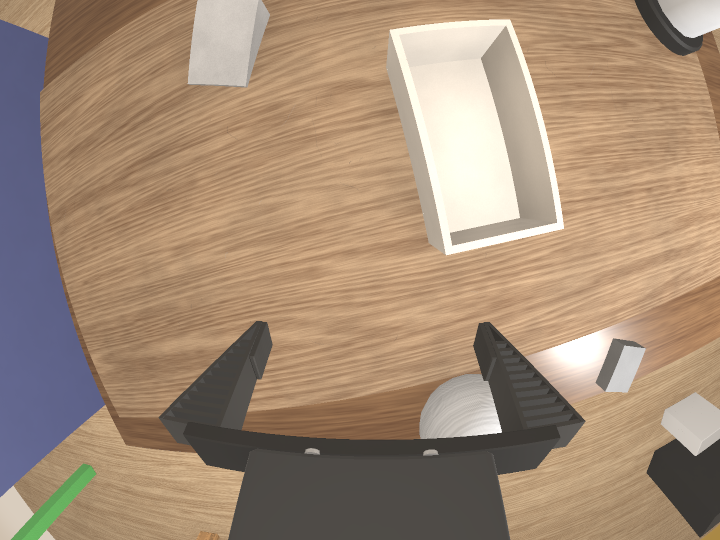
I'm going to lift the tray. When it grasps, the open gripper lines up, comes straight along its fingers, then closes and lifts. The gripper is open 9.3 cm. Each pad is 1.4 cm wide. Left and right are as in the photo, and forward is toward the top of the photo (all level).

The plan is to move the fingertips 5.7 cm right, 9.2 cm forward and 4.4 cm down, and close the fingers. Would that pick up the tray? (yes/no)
yes

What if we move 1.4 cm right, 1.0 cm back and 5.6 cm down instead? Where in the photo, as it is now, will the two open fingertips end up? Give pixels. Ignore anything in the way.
(319, 315) and (469, 315)

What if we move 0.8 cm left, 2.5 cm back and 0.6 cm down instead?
(262, 374) and (449, 377)

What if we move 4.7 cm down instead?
(293, 303) and (452, 304)

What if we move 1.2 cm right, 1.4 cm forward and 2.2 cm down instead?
(303, 292) and (487, 292)
